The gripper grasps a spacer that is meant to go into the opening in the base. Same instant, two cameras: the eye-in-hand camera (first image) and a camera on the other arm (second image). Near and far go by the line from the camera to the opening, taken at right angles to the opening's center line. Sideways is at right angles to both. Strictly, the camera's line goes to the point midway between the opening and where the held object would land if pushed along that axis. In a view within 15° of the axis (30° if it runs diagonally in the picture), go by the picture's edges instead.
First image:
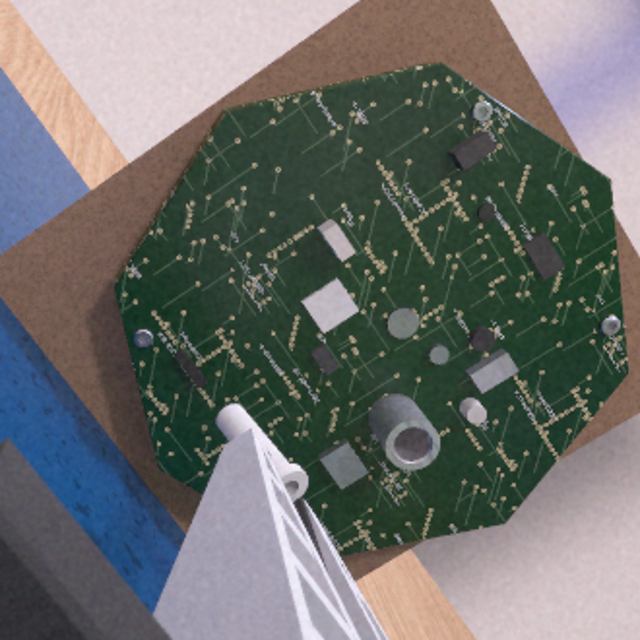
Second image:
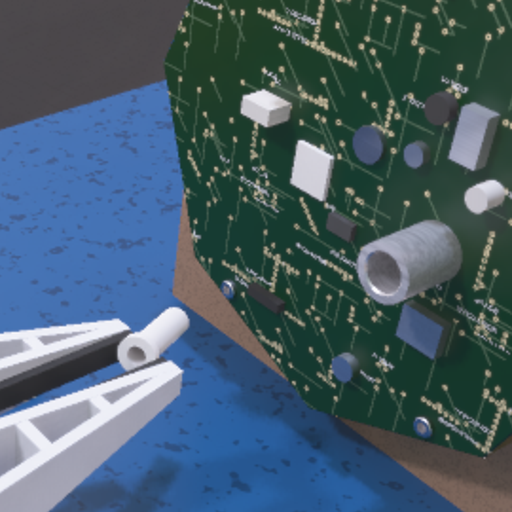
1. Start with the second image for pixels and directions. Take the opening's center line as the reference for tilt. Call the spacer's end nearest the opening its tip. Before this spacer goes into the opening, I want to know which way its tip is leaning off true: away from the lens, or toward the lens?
Away from the lens
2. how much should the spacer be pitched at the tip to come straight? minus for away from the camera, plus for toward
+28°
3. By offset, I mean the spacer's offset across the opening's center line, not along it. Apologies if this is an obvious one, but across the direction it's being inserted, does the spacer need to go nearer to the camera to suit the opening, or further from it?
nearer
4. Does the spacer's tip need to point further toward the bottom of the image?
Yes
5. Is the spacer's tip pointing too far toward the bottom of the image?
No
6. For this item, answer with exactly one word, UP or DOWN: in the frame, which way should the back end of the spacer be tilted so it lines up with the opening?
UP
